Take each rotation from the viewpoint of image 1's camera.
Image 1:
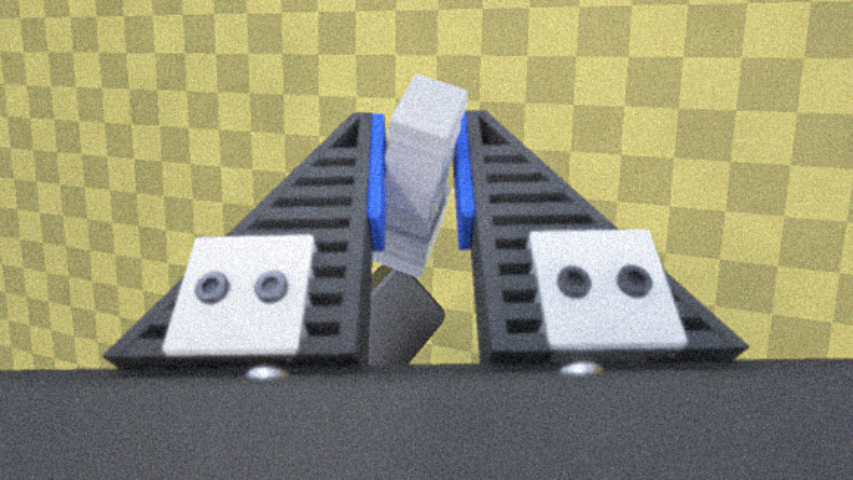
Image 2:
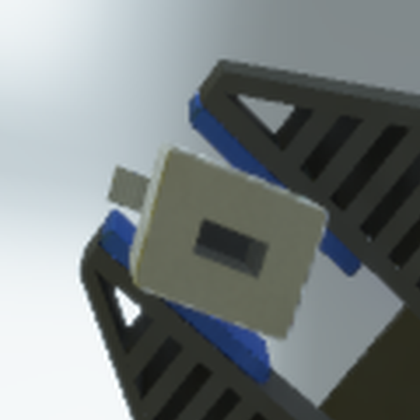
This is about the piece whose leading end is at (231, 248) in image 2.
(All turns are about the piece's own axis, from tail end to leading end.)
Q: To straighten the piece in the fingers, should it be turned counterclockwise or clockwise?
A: Counterclockwise
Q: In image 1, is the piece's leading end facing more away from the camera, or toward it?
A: Away
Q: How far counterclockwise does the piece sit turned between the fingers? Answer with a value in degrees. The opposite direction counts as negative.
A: -20.7
